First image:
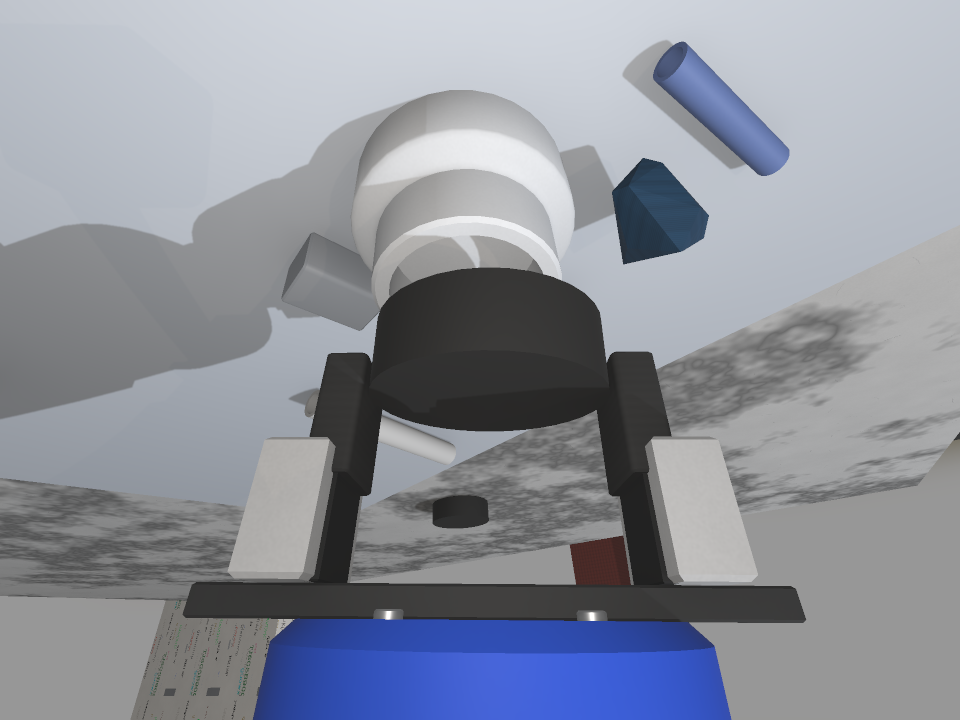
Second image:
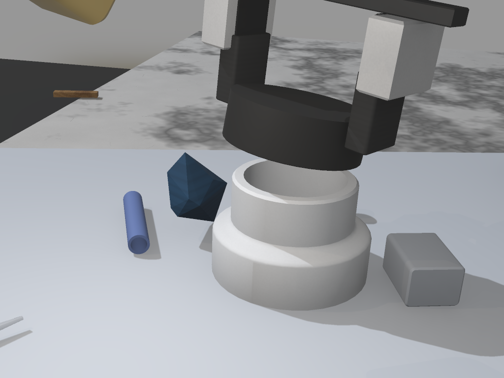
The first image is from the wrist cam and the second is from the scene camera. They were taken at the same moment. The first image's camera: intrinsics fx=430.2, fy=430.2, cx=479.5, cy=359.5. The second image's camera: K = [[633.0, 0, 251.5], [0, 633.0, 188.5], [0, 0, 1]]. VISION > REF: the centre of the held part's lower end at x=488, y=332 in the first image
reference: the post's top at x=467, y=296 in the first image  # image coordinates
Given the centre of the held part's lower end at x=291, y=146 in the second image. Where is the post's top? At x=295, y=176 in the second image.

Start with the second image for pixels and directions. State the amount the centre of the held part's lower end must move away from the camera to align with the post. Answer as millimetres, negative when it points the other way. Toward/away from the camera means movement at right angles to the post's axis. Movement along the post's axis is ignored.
-5.0
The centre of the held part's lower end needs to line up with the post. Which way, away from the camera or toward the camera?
toward
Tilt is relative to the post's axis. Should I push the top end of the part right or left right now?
Left
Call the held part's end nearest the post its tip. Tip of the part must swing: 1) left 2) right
2
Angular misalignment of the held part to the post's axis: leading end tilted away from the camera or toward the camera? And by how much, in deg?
toward, 4°
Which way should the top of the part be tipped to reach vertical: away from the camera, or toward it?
toward
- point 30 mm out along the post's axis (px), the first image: x=473, y=391
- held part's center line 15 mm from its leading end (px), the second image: x=299, y=111
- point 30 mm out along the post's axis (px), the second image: x=300, y=105
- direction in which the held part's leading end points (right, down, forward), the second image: [-0.19, 0.93, 0.31]
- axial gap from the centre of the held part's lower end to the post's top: 11.2 mm
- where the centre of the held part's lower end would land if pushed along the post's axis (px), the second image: x=289, y=172
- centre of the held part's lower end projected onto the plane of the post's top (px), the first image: x=486, y=301
